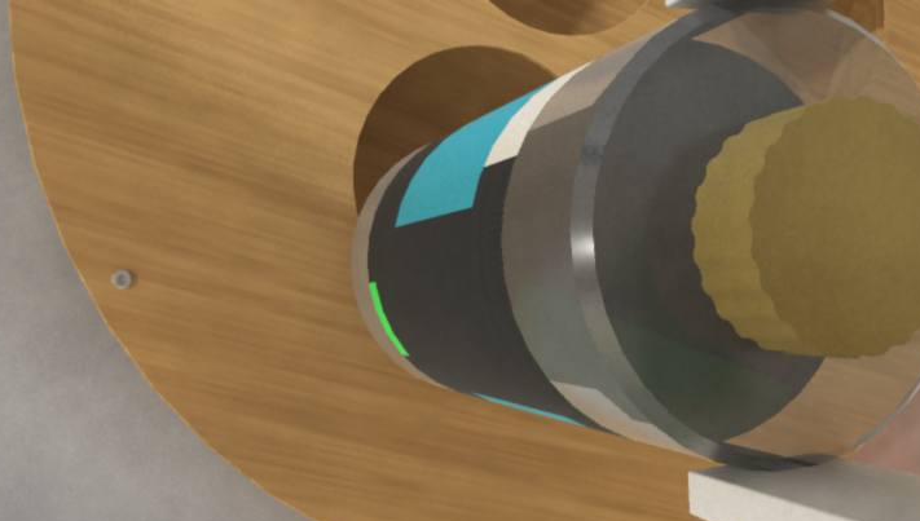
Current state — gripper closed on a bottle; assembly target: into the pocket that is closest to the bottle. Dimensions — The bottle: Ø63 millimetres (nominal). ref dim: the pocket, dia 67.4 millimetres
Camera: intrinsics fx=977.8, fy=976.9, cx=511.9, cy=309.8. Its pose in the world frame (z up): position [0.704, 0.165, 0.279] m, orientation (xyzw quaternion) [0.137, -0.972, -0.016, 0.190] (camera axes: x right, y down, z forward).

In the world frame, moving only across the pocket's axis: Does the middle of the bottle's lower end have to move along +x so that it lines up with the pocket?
Yes
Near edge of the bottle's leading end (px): (357, 266)
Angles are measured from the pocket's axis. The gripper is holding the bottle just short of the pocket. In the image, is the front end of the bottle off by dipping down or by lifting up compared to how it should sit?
down
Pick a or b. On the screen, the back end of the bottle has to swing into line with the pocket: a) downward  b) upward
a
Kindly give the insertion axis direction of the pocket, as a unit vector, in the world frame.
[0.00, 0.00, -1.00]
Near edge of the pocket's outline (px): (353, 179)
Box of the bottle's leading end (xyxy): [357, 146, 580, 382]
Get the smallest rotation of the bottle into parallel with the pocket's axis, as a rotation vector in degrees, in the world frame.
[-4, -1, 0]
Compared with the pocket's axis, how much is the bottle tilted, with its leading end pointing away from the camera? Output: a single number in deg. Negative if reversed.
-0.5
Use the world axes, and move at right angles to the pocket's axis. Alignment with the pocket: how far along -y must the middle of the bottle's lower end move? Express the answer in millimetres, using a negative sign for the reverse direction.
21
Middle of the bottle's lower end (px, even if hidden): (473, 264)
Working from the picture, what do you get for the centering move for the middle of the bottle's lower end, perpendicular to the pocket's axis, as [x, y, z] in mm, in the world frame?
[2.2, -21.2, 0.0]
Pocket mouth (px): (485, 181)
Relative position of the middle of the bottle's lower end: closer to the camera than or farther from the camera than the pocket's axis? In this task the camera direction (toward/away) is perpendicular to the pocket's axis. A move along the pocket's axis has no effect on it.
Closer
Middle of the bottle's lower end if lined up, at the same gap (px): (489, 181)
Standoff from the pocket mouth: 3 mm
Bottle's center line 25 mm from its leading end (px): (510, 261)
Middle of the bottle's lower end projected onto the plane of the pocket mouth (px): (470, 264)
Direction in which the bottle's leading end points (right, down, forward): [-0.37, -0.01, 0.93]
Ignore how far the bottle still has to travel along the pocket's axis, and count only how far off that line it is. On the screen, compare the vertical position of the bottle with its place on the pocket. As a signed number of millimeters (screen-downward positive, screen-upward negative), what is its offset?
+21 mm
